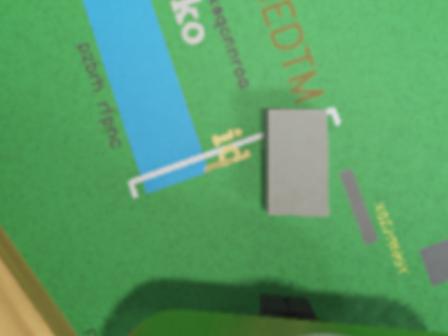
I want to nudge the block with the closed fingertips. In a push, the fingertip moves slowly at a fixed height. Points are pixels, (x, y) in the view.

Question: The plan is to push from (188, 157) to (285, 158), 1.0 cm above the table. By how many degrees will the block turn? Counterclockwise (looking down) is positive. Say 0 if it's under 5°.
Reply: 0
